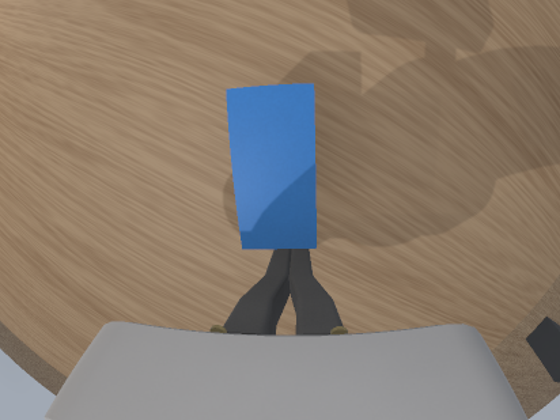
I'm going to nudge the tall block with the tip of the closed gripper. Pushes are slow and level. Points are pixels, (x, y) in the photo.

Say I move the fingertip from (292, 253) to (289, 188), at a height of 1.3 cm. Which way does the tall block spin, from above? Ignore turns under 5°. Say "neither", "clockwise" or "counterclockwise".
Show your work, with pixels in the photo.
In the photo, it goes mostly up.
The center of mass is at (283, 152). Projected to the push's height, it's at (287, 145).
The push's line passes through the center of mass.
Pushing up, through the center of mass, slides it with almost no turn.
Answer: neither
